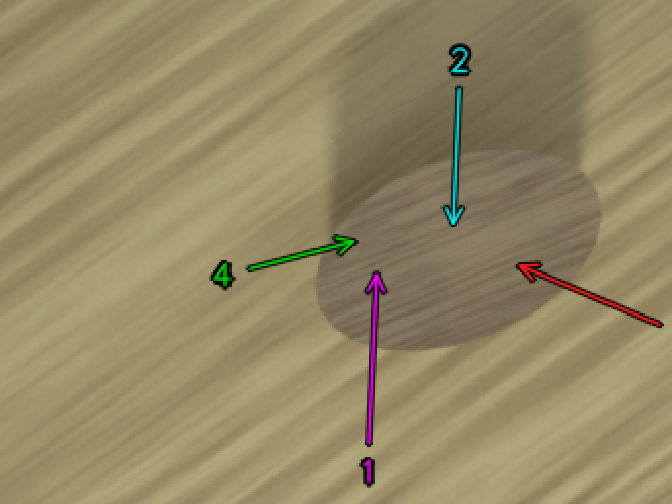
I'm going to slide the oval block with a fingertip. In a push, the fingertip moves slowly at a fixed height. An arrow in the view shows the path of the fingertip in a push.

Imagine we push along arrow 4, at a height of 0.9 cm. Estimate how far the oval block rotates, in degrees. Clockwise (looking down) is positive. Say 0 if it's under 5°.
0
